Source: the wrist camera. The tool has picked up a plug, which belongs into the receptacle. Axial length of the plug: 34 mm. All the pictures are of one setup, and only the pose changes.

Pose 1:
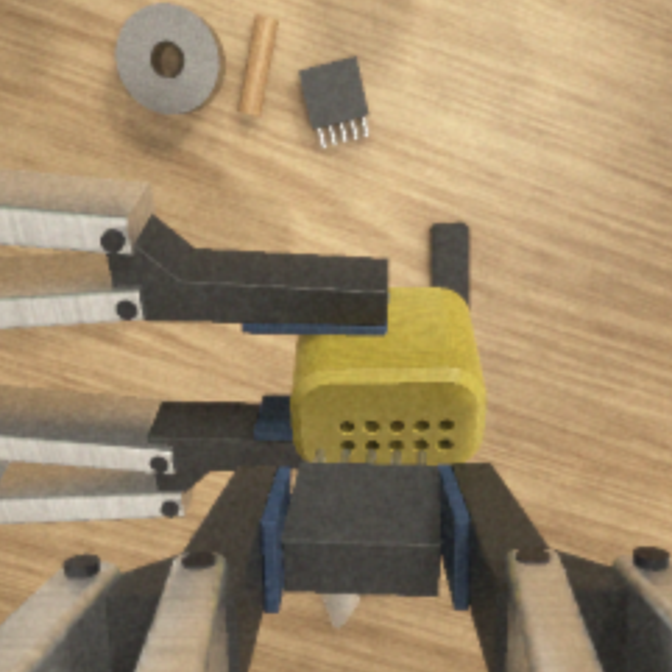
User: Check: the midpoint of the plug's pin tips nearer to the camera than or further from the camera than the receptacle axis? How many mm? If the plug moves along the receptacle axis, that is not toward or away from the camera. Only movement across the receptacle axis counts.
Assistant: Further, 1.5 mm
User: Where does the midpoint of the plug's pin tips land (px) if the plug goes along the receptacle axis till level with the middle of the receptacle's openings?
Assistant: (370, 443)
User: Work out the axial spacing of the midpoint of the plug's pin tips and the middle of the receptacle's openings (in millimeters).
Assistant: 6.6 mm

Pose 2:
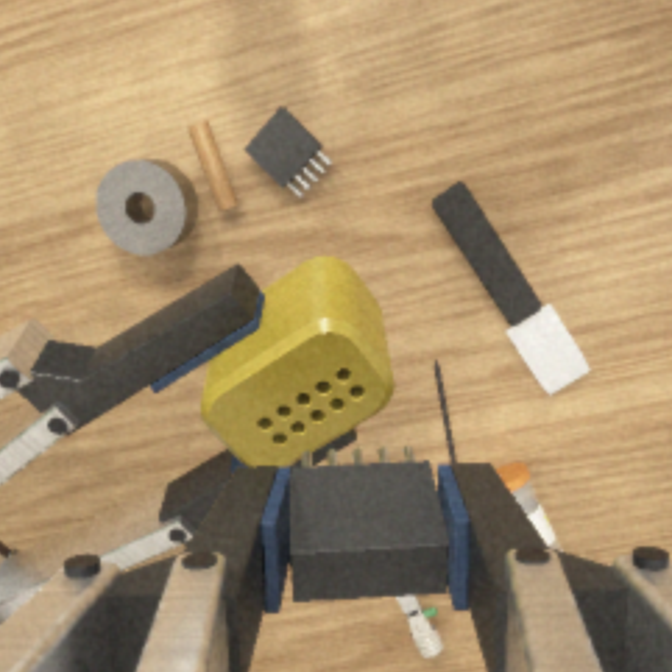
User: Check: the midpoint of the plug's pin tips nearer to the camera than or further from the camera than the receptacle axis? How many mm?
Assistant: Further, 4.9 mm
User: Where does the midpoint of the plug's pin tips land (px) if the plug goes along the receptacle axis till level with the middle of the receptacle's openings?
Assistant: (354, 425)
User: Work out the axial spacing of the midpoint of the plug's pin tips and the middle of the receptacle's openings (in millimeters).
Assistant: 13.6 mm

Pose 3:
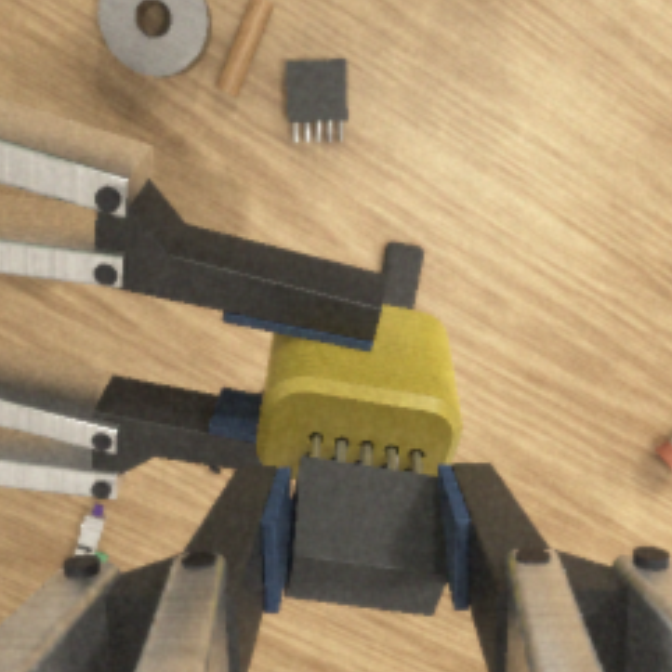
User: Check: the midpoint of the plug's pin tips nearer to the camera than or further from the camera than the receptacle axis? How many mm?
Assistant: 0.0 mm
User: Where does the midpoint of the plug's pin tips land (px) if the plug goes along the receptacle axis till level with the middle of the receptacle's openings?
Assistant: (363, 457)
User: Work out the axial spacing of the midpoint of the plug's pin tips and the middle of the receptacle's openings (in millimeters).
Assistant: 0.2 mm

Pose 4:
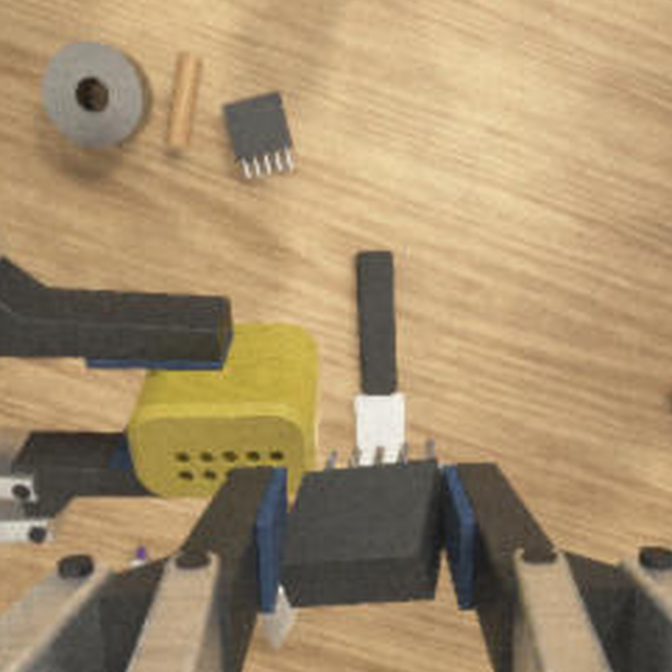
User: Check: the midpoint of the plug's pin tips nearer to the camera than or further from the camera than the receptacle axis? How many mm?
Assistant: Nearer, 13.4 mm
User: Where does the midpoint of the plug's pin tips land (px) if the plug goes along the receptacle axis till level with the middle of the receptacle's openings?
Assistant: (383, 429)
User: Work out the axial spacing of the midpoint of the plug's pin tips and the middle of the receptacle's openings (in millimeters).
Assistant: 9.9 mm

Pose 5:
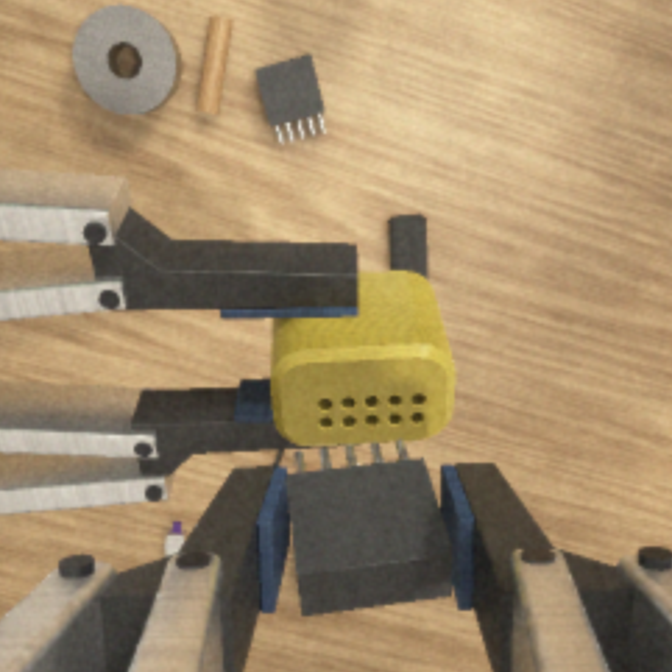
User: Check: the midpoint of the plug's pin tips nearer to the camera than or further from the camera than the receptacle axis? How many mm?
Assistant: Nearer, 2.6 mm
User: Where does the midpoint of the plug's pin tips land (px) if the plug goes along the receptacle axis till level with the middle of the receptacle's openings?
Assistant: (345, 405)
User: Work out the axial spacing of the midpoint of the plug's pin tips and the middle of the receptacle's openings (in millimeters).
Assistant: 17.6 mm

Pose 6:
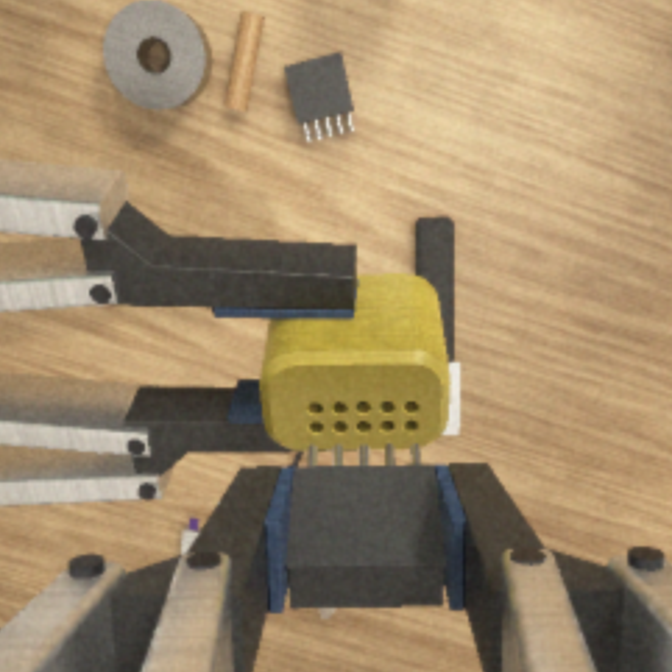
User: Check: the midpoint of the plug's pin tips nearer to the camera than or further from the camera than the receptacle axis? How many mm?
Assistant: 0.0 mm
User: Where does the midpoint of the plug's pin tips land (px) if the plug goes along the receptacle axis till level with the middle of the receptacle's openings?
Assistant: (363, 418)
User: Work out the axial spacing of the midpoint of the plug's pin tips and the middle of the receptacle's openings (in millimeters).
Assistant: 13.0 mm

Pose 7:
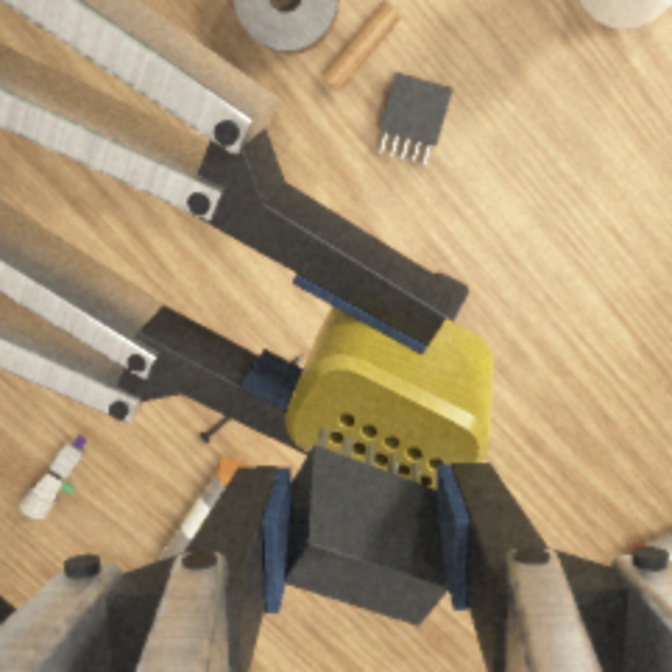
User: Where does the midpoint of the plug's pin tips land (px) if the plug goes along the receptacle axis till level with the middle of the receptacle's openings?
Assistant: (366, 449)
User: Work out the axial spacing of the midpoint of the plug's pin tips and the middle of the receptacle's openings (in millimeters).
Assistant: 3.0 mm

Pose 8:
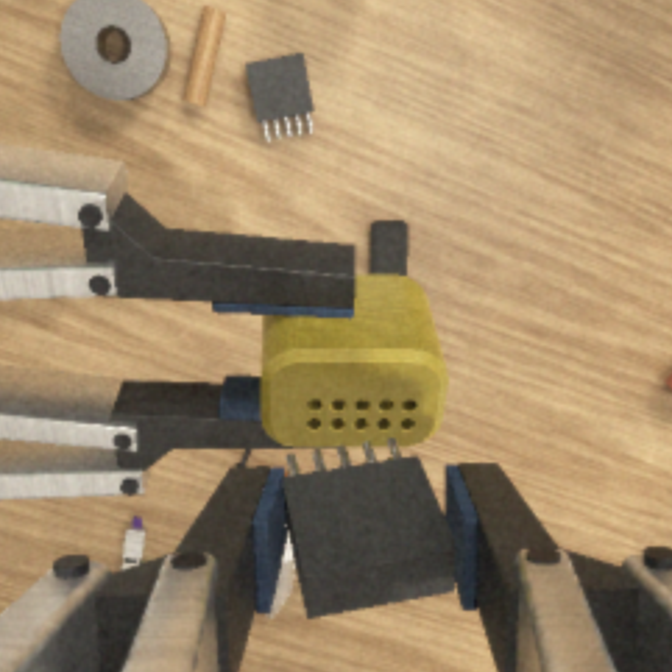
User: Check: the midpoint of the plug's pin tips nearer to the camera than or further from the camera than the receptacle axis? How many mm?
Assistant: Nearer, 1.7 mm
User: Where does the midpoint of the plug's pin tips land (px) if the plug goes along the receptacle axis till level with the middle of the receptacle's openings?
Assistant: (337, 412)
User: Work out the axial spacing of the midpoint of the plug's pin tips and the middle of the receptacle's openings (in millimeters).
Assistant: 15.4 mm
